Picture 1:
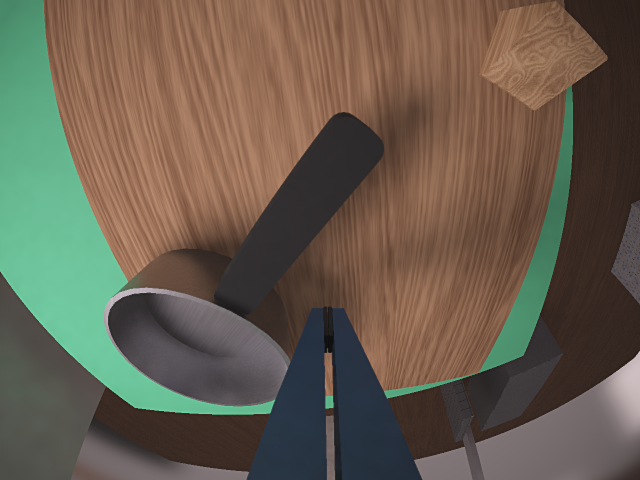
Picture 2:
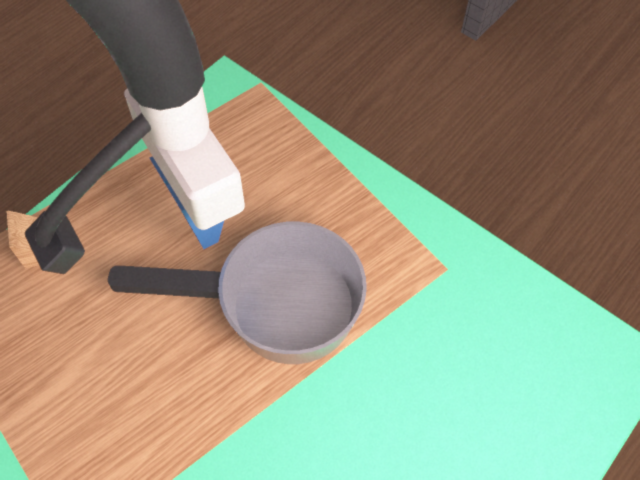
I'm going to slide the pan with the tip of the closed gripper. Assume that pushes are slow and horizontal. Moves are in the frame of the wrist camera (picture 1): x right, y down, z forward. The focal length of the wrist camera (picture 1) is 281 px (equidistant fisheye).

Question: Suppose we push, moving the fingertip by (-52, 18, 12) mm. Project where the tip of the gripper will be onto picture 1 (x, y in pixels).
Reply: (242, 337)

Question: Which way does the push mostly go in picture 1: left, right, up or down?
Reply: left

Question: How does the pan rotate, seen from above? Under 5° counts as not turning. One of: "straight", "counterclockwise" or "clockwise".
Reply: straight
